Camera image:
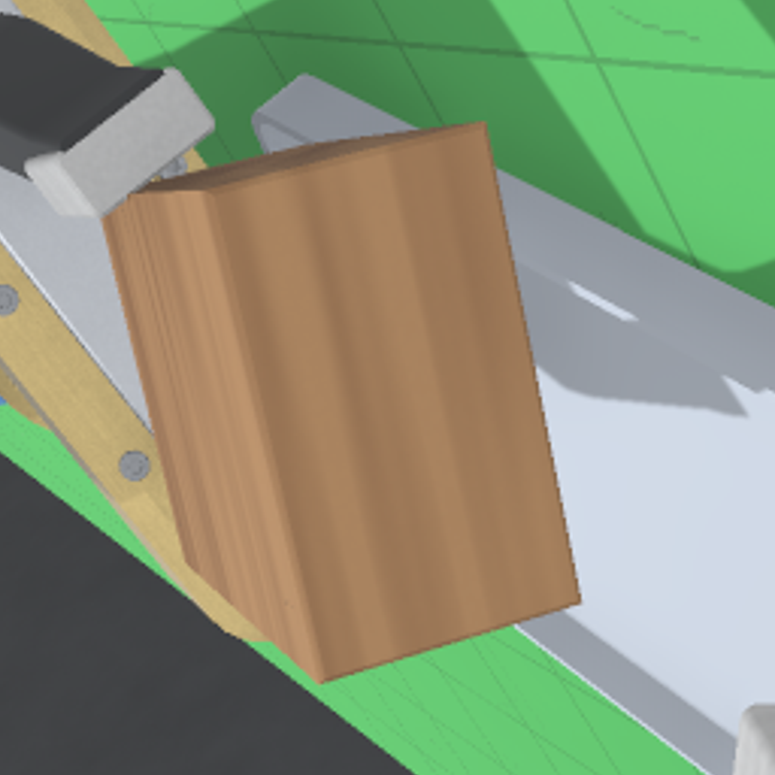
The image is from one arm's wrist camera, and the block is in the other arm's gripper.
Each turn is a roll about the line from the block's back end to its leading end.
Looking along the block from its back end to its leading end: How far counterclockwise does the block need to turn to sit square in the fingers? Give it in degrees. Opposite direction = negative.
-24
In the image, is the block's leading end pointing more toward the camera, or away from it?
Toward
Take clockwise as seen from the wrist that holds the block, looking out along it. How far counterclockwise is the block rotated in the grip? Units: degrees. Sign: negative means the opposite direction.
24
